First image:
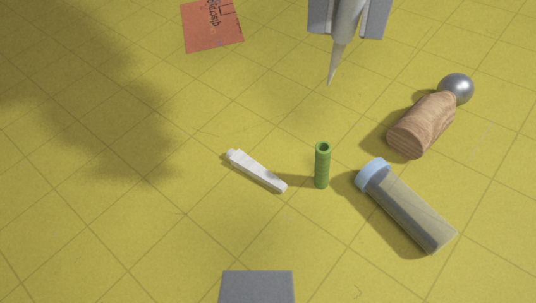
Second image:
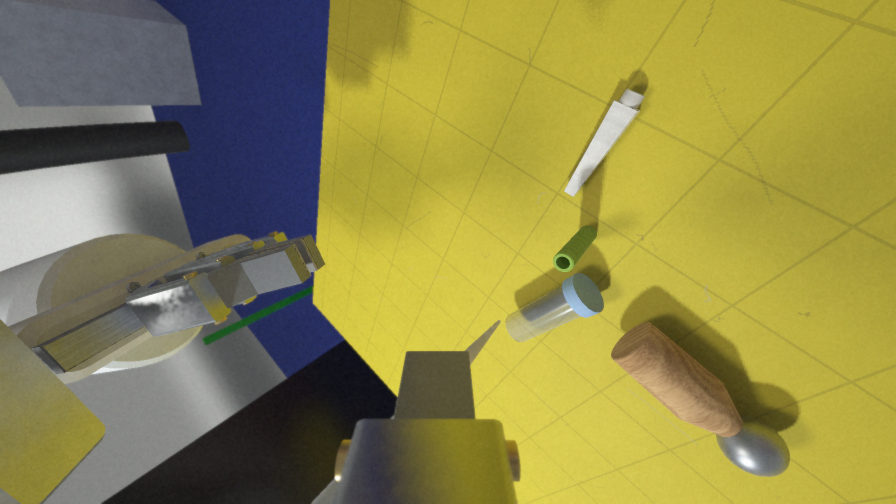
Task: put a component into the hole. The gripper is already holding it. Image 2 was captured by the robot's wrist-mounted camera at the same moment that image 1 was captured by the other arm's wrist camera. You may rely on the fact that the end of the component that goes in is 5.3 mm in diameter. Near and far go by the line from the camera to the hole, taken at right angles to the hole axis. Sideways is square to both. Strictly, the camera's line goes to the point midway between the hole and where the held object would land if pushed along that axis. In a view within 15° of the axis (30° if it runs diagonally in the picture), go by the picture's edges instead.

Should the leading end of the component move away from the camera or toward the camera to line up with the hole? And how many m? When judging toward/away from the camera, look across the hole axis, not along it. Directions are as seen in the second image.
toward, 0.0025 m
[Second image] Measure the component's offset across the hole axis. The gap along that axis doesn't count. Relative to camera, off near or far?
Far
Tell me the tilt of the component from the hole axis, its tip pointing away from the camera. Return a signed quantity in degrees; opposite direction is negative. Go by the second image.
-10.3
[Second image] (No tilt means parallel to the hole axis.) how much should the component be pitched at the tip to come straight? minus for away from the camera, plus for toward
-10.3°
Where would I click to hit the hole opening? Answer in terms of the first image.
[323, 146]
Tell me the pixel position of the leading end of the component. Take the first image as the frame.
[327, 85]
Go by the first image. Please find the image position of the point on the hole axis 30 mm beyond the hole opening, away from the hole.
[325, 108]
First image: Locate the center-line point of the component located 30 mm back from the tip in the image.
[345, 26]
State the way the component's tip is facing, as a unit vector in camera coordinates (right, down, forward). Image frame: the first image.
[-0.04, 0.49, 0.87]
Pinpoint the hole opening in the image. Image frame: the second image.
[562, 262]
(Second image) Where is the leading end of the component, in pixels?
[499, 321]
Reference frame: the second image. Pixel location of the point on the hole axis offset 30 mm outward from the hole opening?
[535, 295]
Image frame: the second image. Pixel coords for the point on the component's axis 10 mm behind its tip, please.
[481, 341]
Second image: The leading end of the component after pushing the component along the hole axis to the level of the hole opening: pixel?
[553, 262]
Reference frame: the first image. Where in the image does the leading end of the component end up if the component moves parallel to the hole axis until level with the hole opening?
[323, 152]
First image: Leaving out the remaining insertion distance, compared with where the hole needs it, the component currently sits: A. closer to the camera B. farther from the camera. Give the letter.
A
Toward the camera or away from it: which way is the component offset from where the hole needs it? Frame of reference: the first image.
Toward
